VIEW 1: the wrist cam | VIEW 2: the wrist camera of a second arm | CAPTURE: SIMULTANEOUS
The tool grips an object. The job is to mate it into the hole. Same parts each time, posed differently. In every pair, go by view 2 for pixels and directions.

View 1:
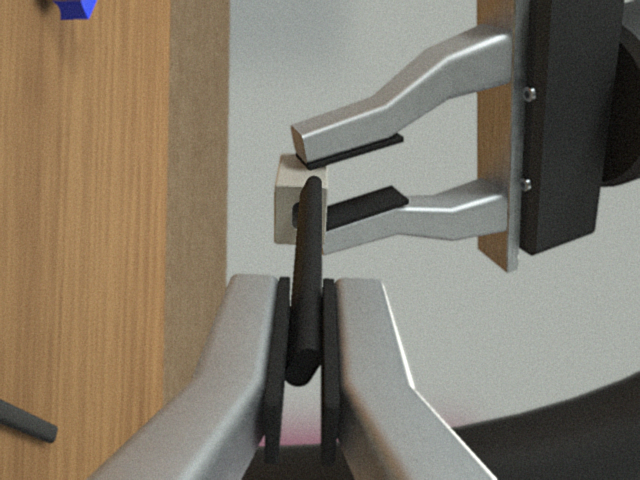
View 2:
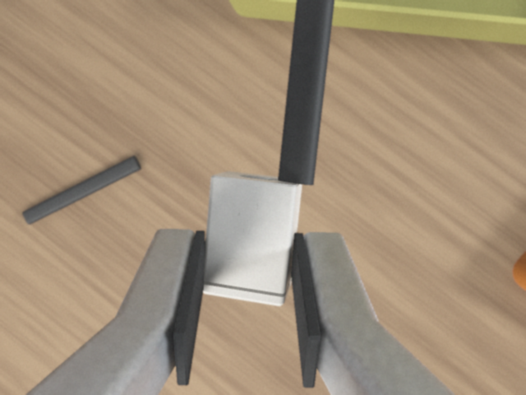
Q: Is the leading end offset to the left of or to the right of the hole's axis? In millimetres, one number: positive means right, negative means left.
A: 8.9
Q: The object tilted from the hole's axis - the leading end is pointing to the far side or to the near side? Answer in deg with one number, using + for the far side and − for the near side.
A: 0
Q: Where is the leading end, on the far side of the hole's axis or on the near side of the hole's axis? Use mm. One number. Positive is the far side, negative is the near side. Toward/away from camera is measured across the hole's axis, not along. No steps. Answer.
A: -4.1
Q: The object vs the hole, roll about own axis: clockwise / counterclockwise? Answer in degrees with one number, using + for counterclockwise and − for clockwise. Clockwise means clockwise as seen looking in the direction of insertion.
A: -24
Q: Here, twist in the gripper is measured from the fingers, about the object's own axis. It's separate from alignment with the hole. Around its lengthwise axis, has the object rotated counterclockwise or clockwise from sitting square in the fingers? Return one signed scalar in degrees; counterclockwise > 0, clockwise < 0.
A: -24
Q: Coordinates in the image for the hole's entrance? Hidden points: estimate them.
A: x=258, y=177
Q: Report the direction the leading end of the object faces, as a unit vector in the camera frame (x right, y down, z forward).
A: [-0.10, 0.99, 0.12]

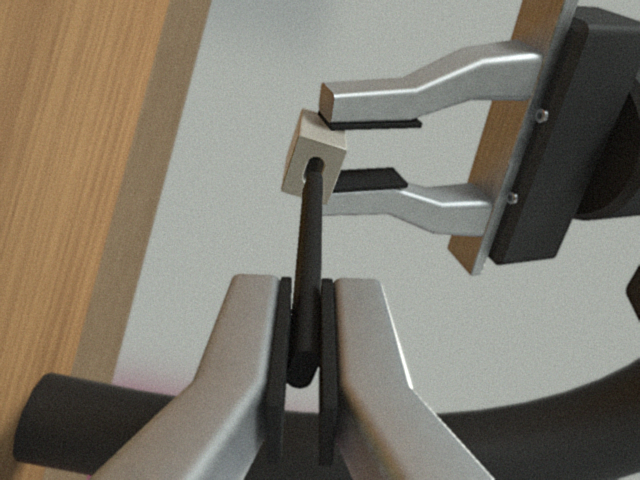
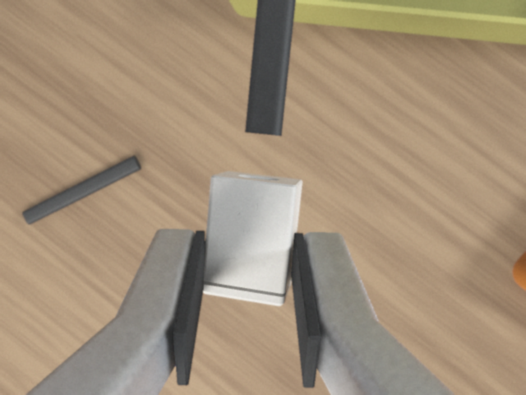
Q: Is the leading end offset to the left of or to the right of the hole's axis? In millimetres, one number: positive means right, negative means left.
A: 0.0
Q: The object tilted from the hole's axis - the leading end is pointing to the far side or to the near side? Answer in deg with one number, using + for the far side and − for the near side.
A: 0
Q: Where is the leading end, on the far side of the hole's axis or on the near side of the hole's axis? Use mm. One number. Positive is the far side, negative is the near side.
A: 0.1
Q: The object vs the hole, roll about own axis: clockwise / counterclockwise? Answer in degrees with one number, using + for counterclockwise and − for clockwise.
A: 0
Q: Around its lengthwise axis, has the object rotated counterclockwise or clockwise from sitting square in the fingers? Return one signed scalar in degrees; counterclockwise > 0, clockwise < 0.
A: -16
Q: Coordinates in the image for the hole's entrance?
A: x=258, y=177
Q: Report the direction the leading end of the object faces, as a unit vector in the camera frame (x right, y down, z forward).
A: [-0.10, 0.99, 0.12]
